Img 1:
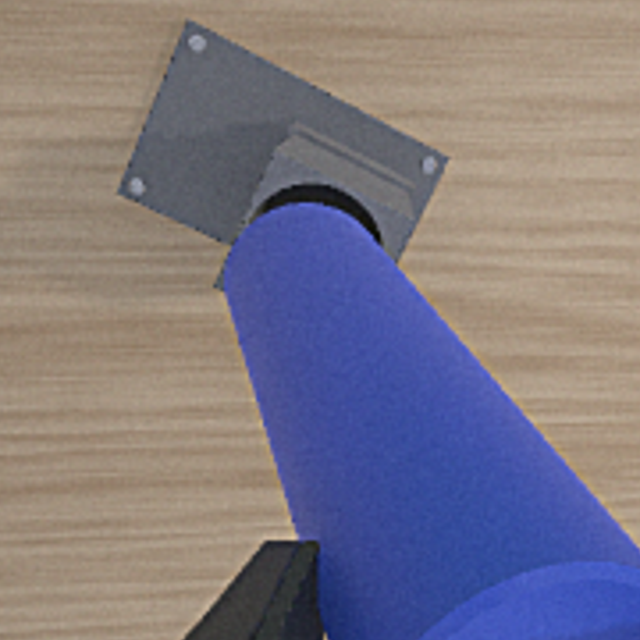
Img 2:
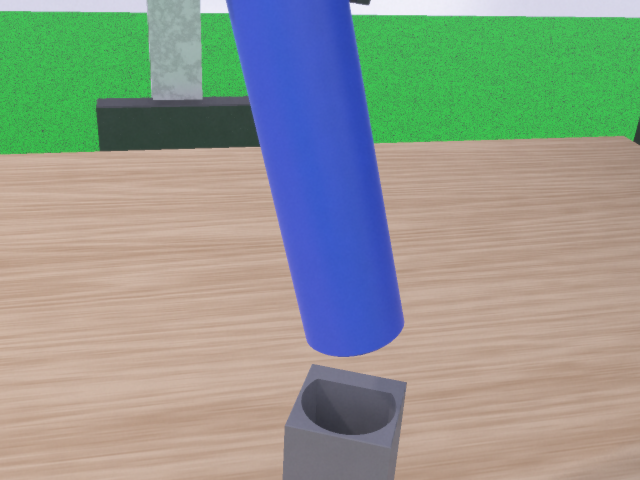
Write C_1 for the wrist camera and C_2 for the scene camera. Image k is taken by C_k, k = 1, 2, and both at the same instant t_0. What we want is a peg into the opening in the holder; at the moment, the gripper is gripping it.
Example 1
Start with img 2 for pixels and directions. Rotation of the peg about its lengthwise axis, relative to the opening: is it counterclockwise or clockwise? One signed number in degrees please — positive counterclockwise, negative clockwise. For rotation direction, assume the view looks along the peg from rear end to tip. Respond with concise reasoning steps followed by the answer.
Across its tip, its midline runs from x=311, y=331 to x=400, y=329
Matched to the opening, that would run from x=311, y=331 to x=400, y=328
So it's rolled about 1° clockwise
Answer: -1
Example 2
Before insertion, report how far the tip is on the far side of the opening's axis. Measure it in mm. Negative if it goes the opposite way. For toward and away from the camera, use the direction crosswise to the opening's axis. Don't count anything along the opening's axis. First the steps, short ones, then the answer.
Tip at x=355, y=330, opening at x=348, y=402
Gap along the axis ≈ 33.3 mm
Pushed straight in, it lands at x=348, y=402
Its miss has a component of 0.3 px towards the camera
Scale that way ≈ 1.68 px/mm
Offset = 0.3 / 1.68 = 0.2 mm
Answer: -0.2
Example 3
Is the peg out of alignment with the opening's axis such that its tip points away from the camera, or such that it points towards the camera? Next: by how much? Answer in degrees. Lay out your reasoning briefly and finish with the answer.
If it were straight, the peg would be seen about 56° from end-on
It's seen about 59° from end-on
Its rear end leans 59 - 56 = 3° away from the camera, so its tip points towards the camera
Answer: 3° towards
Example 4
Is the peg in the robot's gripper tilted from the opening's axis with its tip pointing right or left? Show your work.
Tip at x=355, y=330
50 mm back along its center line: x=329, y=204
If it were straight, that would be at x=366, y=204
The difference has a component of 37.1 px left
At about 3.0 px/mm, that's 37.1 / 3.0 = 12.4 mm
Its rear end leans asin(12.4 / 50) = 14° that way, so its tip points right
Answer: Right
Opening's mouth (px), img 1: x=314, y=254
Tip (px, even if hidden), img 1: x=305, y=280
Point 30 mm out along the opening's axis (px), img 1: x=306, y=278
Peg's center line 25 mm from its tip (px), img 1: x=325, y=317
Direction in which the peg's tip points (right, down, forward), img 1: [-0.34, -0.41, 0.84]
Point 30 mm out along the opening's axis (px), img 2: x=354, y=337
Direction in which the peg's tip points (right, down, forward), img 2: [0.19, 0.89, 0.41]
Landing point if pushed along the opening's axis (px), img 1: x=314, y=253
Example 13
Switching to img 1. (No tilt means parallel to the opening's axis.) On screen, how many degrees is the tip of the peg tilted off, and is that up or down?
6°, up
